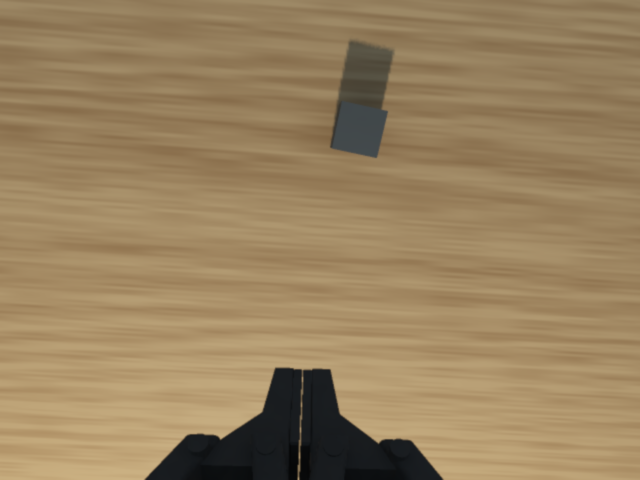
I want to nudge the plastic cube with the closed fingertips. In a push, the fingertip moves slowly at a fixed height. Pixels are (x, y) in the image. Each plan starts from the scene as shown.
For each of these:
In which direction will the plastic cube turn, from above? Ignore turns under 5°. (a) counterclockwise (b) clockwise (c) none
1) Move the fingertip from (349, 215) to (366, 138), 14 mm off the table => a
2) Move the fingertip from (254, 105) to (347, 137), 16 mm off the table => a
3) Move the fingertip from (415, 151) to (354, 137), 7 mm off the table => b
